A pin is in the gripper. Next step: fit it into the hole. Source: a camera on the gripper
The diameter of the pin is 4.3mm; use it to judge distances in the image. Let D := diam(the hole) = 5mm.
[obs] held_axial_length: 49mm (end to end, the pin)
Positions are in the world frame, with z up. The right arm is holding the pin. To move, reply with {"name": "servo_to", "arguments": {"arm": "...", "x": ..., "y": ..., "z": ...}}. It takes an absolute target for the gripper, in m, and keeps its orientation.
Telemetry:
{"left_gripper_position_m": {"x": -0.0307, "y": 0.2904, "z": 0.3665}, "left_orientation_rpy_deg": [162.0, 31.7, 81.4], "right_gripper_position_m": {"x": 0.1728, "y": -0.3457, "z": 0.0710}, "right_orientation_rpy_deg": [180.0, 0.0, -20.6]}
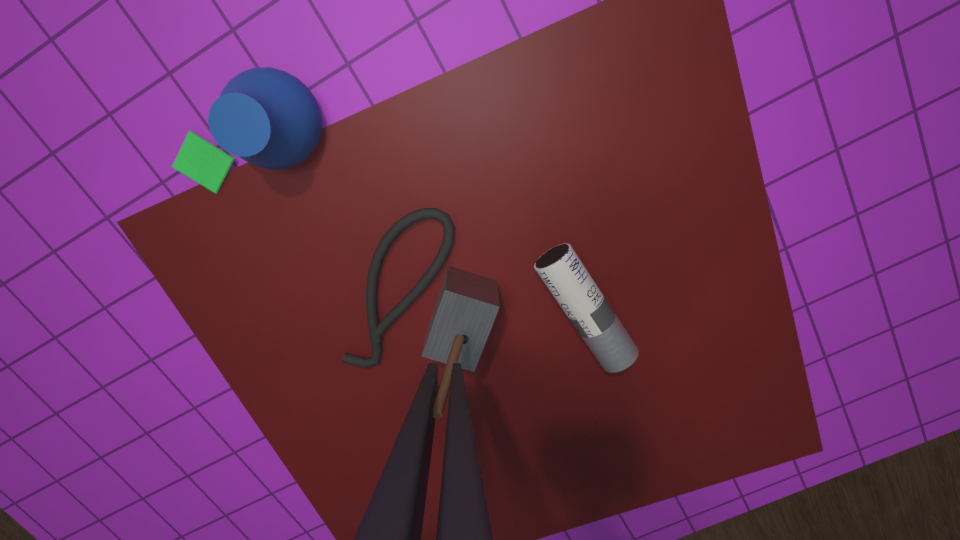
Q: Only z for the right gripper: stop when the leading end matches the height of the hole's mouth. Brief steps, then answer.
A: Now at {"x": 0.1728, "y": -0.3457, "z": 0.0710}
Move by {"x": 0.0000, "y": 0.0000, "z": -0.0121}
x: 0.1728 + 0.0000 = 0.1728
y: -0.3457 + 0.0000 = -0.3457
z: 0.0710 - 0.0121 = 0.0589
Answer: {"name": "servo_to", "arguments": {"arm": "right", "x": 0.1728, "y": -0.3457, "z": 0.0589}}
